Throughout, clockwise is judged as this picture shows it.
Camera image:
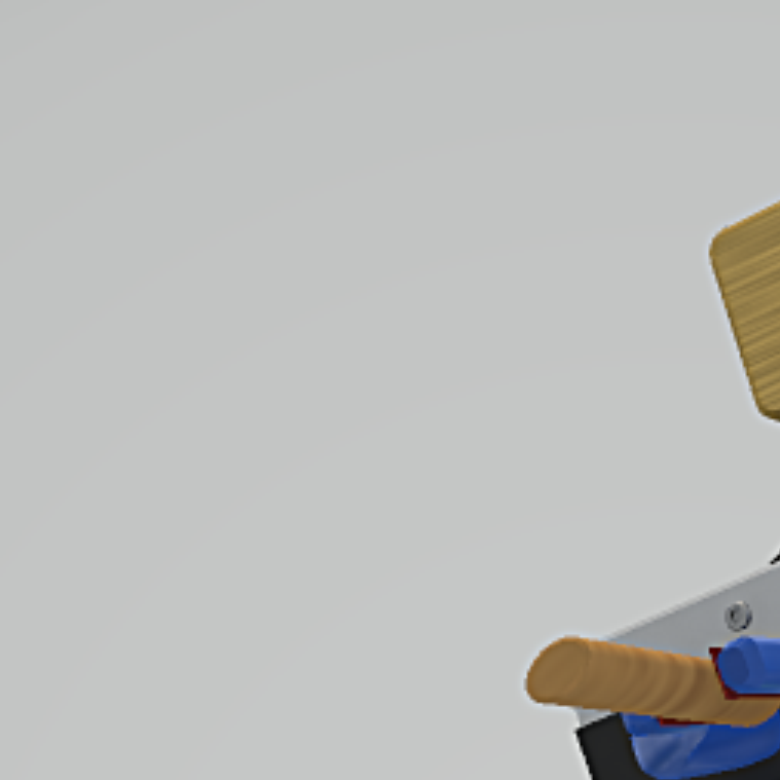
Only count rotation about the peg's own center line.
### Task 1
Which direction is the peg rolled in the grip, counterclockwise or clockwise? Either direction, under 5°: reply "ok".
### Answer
counterclockwise
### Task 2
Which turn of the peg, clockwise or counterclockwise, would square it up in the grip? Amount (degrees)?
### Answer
clockwise, 18.9°
